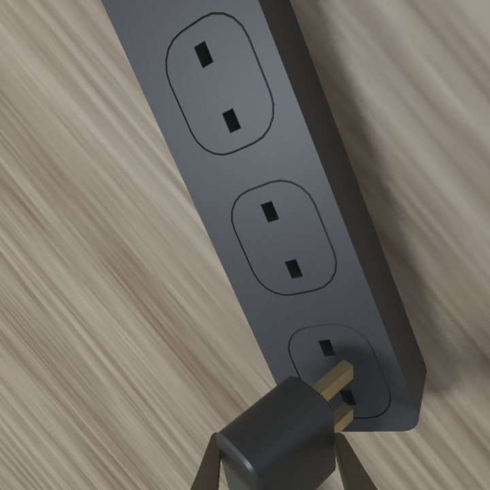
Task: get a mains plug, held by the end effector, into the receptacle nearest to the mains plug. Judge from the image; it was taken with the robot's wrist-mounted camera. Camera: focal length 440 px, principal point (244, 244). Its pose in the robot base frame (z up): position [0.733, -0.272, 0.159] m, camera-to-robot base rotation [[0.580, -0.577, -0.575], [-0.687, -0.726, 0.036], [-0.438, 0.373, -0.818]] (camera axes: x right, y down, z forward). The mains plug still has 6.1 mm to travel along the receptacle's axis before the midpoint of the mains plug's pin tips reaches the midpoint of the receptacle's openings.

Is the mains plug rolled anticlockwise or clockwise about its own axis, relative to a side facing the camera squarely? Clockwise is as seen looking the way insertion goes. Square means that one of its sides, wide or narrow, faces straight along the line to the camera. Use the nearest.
Anticlockwise
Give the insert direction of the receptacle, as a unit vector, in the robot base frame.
[0.00, 0.00, -1.00]
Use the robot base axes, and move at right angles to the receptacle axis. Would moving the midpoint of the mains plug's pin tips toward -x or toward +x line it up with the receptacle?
-x
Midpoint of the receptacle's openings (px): (337, 373)
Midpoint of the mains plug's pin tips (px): (349, 389)
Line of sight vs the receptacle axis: 41 deg
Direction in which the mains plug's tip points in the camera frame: [0.76, -0.42, 0.49]
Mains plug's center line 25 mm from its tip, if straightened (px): (329, 442)
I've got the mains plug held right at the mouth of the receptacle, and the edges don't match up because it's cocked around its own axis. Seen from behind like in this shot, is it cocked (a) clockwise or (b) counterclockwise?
a
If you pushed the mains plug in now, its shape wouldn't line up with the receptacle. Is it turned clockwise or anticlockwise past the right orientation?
It's turned clockwise past it.
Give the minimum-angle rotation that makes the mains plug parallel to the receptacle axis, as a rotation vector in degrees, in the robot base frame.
[12, 24, 0]
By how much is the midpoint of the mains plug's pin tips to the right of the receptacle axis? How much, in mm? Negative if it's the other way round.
5.9
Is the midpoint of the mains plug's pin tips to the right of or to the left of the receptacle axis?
Right
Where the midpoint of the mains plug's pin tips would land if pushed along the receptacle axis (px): (353, 379)
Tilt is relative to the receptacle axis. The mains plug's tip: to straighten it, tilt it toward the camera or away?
Away, by 16°.
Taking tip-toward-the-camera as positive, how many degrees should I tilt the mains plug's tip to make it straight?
-16 degrees
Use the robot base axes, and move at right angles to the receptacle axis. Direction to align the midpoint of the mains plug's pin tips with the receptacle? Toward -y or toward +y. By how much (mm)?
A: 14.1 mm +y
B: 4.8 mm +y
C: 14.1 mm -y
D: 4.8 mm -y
B
